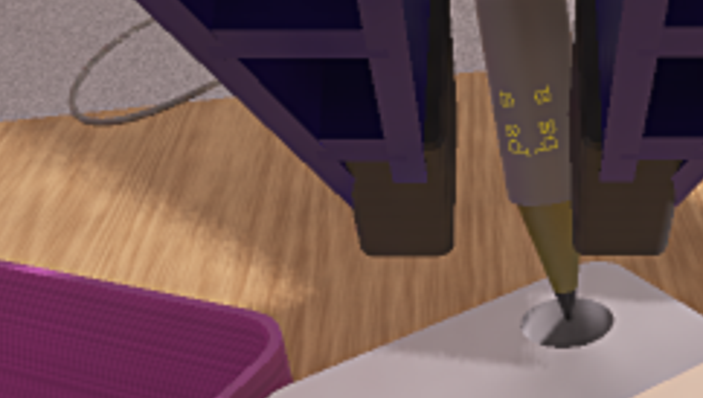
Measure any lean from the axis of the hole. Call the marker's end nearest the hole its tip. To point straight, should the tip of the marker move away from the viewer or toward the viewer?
away

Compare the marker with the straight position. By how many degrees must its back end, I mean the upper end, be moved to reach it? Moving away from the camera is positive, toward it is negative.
-10°

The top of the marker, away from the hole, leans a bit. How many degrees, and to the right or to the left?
4° to the left

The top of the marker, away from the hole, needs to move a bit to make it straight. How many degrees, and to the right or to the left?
4° to the right

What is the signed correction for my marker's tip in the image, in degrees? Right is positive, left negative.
-4°
